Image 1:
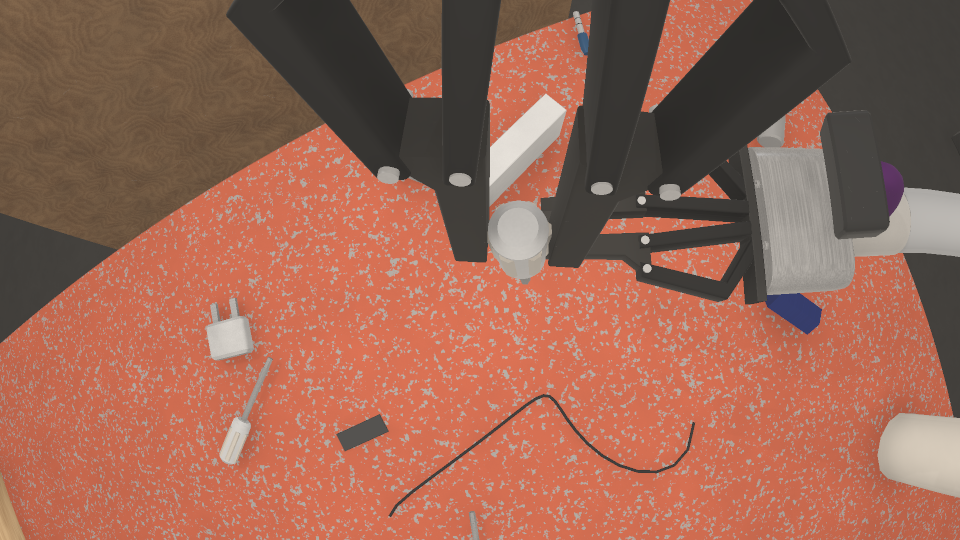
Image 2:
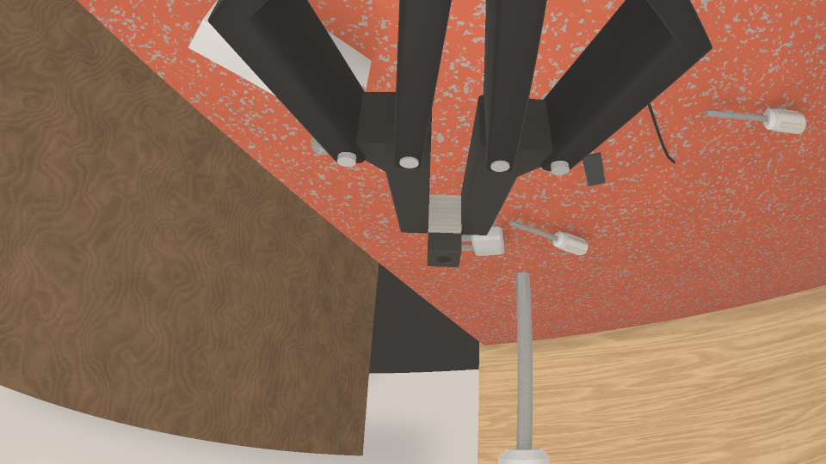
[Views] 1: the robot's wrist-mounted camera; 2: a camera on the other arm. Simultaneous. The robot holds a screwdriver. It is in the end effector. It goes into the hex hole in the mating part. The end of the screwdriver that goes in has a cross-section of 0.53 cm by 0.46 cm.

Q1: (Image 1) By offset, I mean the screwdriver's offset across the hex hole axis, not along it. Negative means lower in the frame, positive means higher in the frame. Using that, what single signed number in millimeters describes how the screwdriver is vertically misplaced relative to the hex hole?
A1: -30 mm
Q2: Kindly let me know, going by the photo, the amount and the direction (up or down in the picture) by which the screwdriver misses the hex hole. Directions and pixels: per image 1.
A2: Down, 30 mm
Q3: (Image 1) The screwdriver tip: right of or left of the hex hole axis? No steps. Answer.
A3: left
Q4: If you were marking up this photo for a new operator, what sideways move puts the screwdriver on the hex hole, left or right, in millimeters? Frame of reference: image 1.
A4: Right, 9 mm
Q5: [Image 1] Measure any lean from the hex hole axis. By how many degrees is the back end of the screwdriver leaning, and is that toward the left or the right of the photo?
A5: 5°, toward the left.
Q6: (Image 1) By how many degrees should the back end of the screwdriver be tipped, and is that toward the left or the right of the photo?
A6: 5°, toward the right.
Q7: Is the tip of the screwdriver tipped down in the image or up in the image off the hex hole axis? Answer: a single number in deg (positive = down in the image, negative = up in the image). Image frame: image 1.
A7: 0
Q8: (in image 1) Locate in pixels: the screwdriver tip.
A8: (525, 279)
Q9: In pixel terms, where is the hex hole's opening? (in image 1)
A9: (541, 221)
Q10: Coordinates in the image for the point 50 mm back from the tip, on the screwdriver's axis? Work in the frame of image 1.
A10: (522, 263)
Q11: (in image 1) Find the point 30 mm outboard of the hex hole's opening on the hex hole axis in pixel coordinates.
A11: (547, 204)
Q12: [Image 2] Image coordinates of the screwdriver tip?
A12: (522, 273)
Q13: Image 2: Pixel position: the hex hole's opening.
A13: (443, 259)
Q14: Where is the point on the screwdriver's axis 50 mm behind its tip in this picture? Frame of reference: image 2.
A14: (524, 409)
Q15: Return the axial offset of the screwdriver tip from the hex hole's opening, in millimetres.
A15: 0 mm
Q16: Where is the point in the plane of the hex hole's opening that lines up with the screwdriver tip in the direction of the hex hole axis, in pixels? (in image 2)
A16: (522, 273)
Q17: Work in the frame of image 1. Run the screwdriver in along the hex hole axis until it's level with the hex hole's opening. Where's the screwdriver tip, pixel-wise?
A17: (525, 279)
